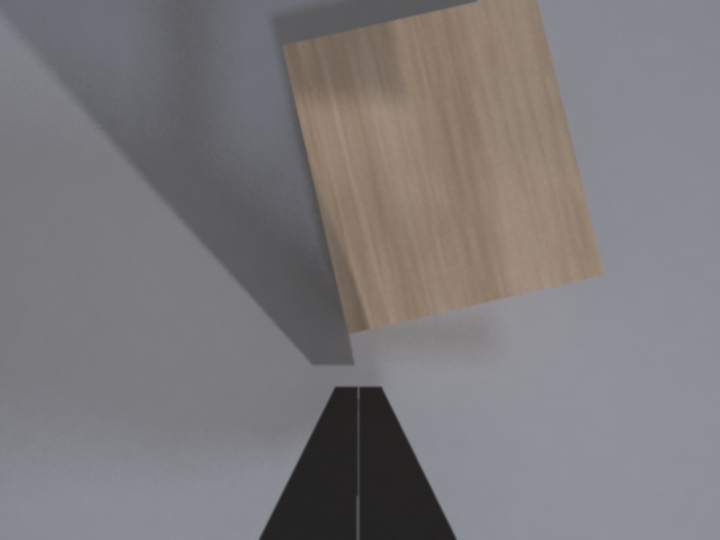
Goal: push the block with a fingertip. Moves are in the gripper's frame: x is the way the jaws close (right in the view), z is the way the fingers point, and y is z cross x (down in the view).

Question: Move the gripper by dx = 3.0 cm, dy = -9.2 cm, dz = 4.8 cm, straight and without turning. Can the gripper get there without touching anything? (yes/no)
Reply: no

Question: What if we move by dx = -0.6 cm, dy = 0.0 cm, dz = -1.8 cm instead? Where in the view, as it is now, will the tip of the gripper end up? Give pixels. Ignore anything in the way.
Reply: (335, 453)

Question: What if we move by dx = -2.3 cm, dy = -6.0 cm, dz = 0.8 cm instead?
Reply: (265, 190)

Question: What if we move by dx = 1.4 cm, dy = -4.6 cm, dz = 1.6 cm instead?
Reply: (408, 232)

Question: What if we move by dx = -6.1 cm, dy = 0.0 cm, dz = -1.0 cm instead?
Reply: (126, 430)
